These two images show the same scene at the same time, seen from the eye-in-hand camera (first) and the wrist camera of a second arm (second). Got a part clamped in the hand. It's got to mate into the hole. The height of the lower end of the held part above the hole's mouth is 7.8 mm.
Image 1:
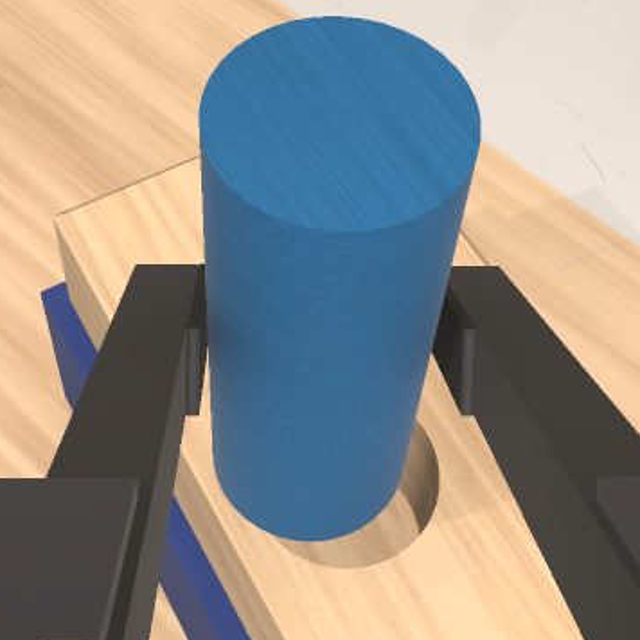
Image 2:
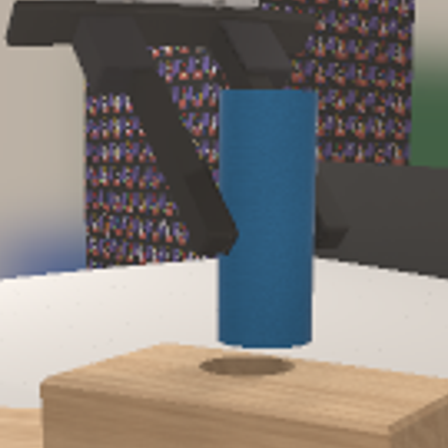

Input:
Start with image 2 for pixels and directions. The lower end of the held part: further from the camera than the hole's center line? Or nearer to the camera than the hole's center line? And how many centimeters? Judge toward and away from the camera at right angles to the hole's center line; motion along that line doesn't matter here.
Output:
0.2 cm further

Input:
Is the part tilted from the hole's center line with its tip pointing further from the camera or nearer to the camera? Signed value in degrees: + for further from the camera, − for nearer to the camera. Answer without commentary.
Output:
1

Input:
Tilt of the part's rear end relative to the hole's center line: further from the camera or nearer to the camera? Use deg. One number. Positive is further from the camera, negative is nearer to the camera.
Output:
-1

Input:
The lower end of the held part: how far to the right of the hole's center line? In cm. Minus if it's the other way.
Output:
0.5

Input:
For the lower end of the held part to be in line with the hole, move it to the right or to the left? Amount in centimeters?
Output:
0.5 cm left
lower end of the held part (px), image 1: (309, 447)
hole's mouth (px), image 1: (343, 472)
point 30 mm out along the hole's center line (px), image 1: (358, 380)
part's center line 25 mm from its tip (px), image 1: (317, 364)
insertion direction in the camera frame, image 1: [-0.05, 0.63, 0.78]
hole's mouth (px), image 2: (247, 365)
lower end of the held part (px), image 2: (264, 339)
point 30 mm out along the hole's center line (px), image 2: (247, 268)
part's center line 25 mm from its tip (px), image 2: (265, 258)
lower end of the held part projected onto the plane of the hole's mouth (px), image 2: (264, 364)
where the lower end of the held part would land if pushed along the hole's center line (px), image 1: (307, 469)
